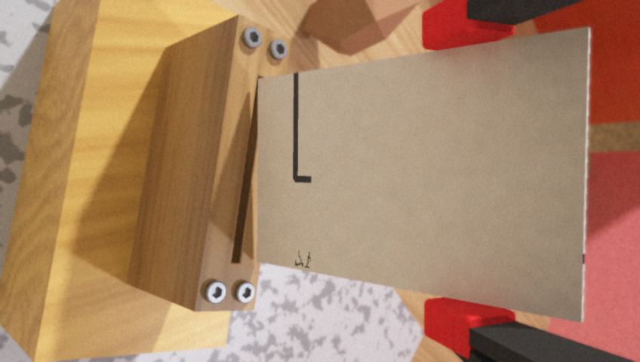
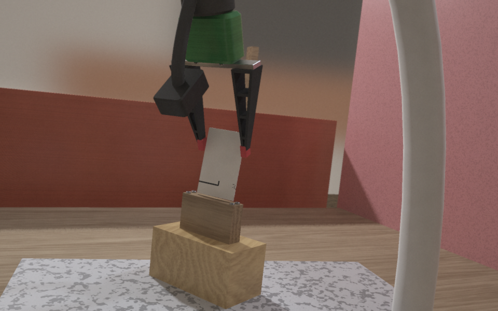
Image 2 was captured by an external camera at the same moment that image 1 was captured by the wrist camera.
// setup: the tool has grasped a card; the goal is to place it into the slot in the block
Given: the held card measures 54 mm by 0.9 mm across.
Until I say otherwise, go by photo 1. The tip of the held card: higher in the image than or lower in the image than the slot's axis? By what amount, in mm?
1 mm lower
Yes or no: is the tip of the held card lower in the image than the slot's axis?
Yes
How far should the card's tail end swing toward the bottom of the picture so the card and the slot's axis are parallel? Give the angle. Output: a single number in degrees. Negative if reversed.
-1.6
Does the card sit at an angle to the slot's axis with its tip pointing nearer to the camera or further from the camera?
Nearer
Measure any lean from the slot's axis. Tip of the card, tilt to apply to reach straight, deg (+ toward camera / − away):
-7.8°
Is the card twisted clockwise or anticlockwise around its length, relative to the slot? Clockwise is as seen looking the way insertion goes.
Anticlockwise
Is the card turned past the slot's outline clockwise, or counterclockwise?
counterclockwise
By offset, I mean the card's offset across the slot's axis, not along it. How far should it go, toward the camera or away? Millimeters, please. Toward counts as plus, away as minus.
+2 mm
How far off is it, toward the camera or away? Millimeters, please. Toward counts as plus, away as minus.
-2 mm
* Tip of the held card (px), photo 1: [258, 170]
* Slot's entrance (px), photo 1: [249, 168]
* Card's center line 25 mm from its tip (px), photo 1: [324, 171]
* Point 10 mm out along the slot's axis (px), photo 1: [269, 167]
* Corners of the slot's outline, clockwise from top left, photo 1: [258, 75], [266, 78], [240, 263], [231, 262]
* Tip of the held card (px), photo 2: [214, 196]
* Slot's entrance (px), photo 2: [213, 198]
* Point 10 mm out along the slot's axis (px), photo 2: [214, 190]
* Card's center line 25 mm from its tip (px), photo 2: [218, 177]
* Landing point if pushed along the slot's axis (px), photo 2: [214, 198]
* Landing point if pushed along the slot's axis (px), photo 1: [254, 170]
